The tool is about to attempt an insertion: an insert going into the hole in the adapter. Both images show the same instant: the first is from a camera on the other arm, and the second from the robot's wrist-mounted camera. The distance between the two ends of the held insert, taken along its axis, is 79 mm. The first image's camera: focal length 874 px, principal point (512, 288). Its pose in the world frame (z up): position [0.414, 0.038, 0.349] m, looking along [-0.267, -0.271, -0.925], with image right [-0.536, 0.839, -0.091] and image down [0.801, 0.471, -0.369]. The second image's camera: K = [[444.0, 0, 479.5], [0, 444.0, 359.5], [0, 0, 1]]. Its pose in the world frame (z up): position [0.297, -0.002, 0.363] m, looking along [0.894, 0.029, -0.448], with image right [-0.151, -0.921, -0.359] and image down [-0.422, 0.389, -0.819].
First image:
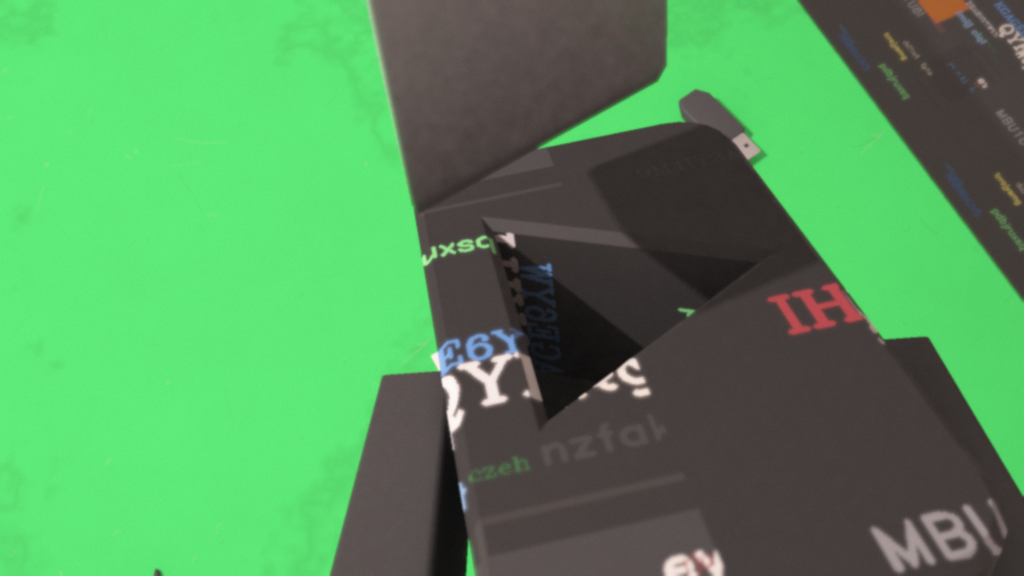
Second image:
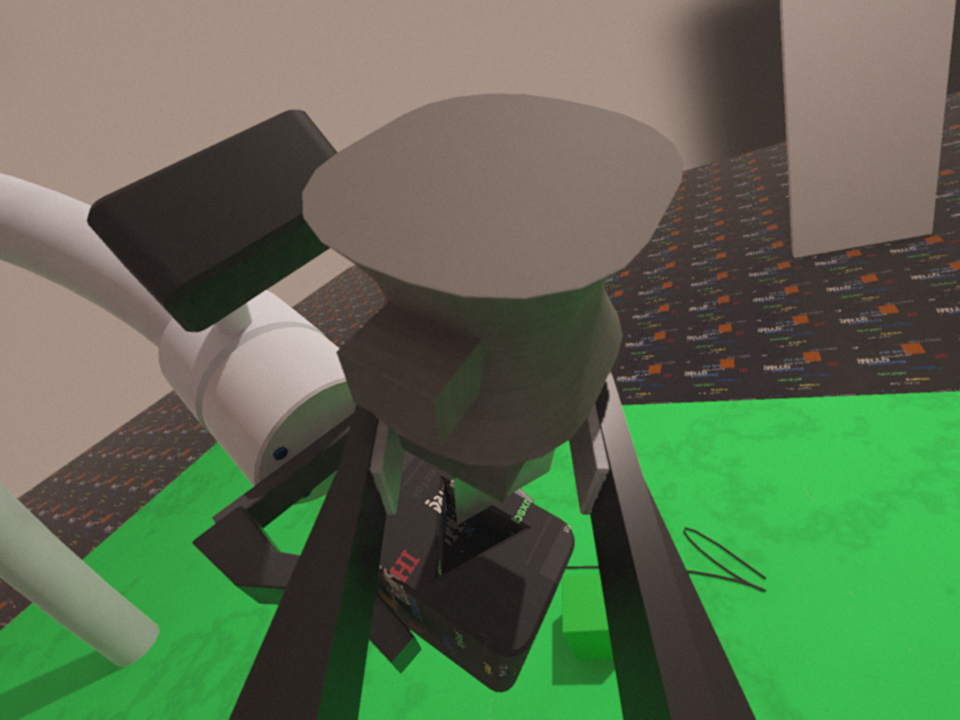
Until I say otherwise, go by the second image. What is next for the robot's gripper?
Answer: Shift the insert 5.7 mm to the left and 5.5 mm nearer to the camera. Then slide it straight in.
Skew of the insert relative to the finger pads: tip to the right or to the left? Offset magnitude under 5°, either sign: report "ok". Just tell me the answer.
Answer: ok
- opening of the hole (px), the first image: (598, 288)
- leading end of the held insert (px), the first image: (487, 114)
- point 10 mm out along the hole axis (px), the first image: (591, 201)
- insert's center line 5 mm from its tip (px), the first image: (479, 56)
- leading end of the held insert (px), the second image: (488, 474)
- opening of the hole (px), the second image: (467, 526)
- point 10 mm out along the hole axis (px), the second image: (467, 510)
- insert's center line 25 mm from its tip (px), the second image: (491, 419)
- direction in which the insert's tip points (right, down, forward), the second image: [-0.01, 0.65, 0.76]
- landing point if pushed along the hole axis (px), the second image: (487, 507)
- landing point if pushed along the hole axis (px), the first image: (515, 292)
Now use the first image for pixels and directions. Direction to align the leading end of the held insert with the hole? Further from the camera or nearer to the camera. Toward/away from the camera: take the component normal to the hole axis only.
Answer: nearer
